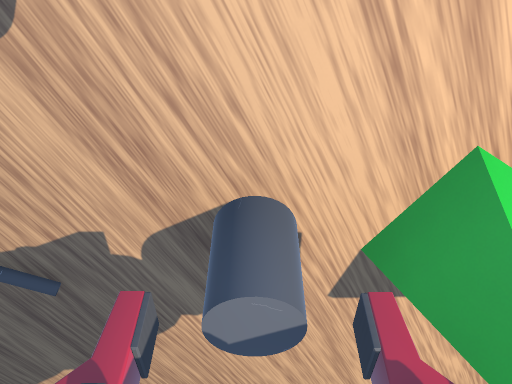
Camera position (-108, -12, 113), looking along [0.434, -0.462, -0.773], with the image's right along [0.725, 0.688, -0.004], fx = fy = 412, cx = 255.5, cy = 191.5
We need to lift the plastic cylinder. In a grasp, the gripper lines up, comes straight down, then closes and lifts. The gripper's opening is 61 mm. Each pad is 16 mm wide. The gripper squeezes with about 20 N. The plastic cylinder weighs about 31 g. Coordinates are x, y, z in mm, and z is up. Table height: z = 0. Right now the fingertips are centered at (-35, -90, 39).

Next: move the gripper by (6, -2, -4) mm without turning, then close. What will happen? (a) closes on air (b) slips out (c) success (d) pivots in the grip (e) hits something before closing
c
